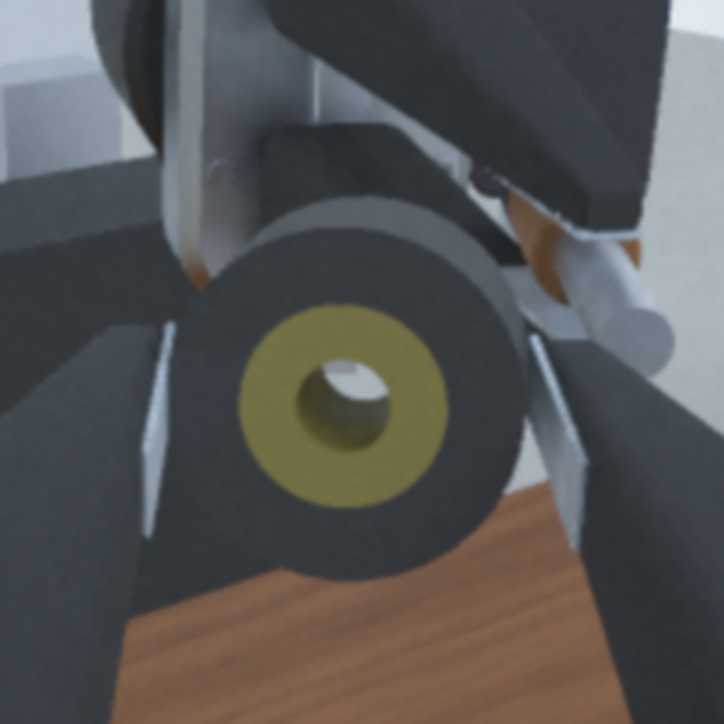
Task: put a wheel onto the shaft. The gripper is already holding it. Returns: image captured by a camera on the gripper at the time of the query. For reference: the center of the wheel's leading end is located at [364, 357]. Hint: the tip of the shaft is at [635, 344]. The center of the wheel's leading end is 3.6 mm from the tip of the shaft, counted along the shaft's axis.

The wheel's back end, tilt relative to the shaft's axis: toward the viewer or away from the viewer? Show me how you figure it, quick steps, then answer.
Leading end at [364, 357]
20 mm back along its center line: [343, 405]
If it were straight, that would be at [372, 430]
The difference has a component of 31.4 px toward the viewer
At about 10.44 px/mm, that's 31.4 / 10.44 = 3.0 mm
Its back end leans asin(3.0 / 20) = 9° that way, so its leading end points away from the viewer
Answer: Toward

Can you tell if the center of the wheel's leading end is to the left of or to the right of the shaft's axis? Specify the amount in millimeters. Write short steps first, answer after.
Leading end at [364, 357], shaft at [635, 344]
Gap along the axis ≈ 3.6 mm
Pushed straight on, it lands at [362, 346]
Its miss has a component of 259.0 px to the left
Scale that way ≈ 9.86 px/mm
Offset = 259.0 / 9.86 = 26.3 mm
Answer: Left, 26.3 mm

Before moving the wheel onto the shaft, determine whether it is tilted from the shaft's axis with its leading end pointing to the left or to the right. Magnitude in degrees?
Right, 5°

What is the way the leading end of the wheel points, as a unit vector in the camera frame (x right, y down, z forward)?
[0.14, -0.19, 0.97]

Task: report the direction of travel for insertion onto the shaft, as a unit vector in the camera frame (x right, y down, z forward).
[0.01, -0.30, 0.95]
